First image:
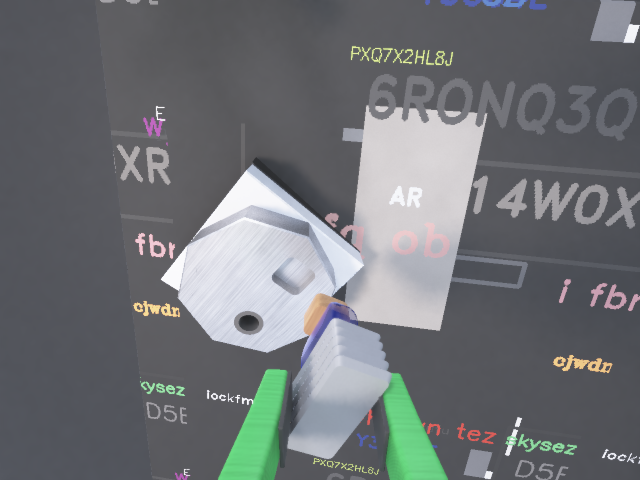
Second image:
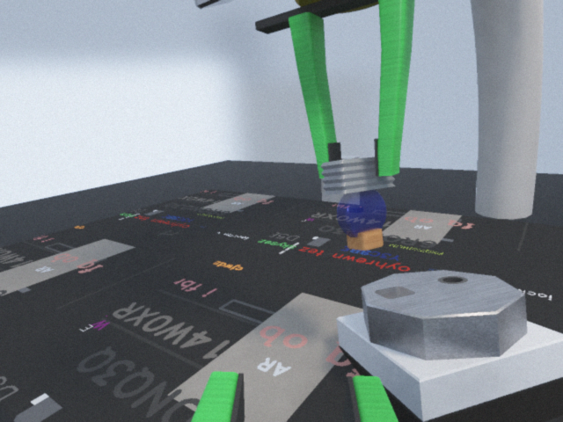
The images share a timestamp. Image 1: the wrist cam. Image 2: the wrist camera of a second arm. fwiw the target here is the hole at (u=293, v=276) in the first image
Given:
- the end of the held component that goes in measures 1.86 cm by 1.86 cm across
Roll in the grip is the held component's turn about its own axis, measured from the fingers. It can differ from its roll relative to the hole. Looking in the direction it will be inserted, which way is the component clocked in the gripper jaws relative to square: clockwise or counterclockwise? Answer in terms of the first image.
Clockwise
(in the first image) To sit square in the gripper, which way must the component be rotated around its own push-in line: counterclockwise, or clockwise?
It must be rotated counterclockwise, by 26 degrees.
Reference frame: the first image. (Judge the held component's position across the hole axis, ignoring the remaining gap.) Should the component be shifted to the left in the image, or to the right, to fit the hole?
It should be shifted to the left.
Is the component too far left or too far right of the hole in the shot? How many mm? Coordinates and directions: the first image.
Right, 18 mm
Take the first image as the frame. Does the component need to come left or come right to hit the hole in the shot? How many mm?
Left, 18 mm
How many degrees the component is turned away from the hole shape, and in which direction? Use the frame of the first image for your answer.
15° counterclockwise
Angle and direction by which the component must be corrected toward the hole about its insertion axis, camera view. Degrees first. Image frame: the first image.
15° clockwise
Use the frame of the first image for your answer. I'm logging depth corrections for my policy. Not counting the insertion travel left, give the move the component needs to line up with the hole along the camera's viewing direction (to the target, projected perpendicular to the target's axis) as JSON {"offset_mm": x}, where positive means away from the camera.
{"offset_mm": -3}
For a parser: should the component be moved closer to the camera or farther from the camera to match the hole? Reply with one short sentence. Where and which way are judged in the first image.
It should be moved closer to the camera.
